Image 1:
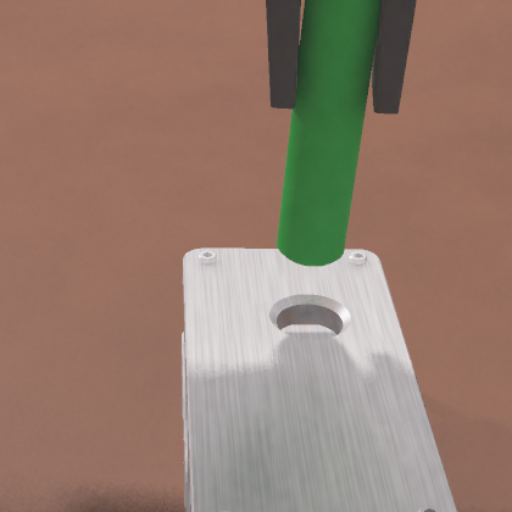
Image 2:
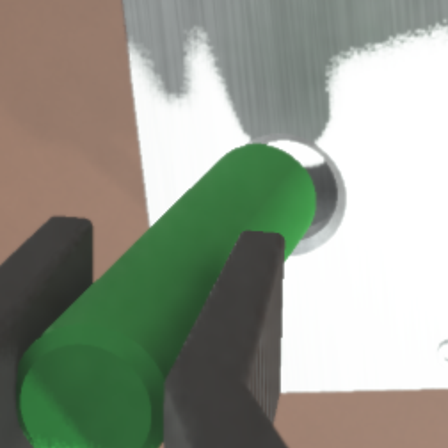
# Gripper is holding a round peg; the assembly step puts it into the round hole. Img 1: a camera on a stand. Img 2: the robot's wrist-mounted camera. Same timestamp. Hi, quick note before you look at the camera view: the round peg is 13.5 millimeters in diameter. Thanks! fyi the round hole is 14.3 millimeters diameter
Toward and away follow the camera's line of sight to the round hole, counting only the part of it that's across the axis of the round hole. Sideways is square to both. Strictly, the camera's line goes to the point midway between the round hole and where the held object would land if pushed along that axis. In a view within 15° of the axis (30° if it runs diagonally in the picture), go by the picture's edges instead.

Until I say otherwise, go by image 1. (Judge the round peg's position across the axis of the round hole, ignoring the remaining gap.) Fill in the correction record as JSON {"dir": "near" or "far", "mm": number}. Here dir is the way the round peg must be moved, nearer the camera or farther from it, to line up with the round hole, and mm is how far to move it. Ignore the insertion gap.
{"dir": "far", "mm": 8}
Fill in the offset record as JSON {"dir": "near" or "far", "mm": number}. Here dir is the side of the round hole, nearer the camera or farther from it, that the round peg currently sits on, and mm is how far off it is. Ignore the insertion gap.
{"dir": "near", "mm": 8}
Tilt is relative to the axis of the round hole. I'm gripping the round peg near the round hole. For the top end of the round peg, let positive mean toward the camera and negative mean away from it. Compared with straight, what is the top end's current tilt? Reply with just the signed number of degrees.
2
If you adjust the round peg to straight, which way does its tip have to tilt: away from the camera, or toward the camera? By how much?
Toward the camera, 2 degrees
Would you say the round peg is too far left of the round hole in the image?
Yes
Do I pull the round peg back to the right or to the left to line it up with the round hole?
right
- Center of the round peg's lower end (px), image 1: (309, 251)
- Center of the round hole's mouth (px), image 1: (310, 316)
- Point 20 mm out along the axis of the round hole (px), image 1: (317, 234)
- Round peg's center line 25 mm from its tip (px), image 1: (324, 139)
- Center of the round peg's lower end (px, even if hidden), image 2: (262, 195)
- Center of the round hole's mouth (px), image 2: (283, 195)
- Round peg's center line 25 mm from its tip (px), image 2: (201, 269)
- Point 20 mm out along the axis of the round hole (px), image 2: (250, 251)
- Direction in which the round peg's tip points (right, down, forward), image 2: [0.13, -0.18, 0.97]
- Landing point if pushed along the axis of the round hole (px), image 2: (295, 143)
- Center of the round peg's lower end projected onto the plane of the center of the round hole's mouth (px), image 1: (302, 335)
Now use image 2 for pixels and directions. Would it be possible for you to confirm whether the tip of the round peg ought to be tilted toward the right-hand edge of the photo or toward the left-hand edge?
It ought to be tilted toward the left-hand edge.
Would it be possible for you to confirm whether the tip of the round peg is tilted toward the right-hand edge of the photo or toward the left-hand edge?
It is tilted toward the right-hand edge.
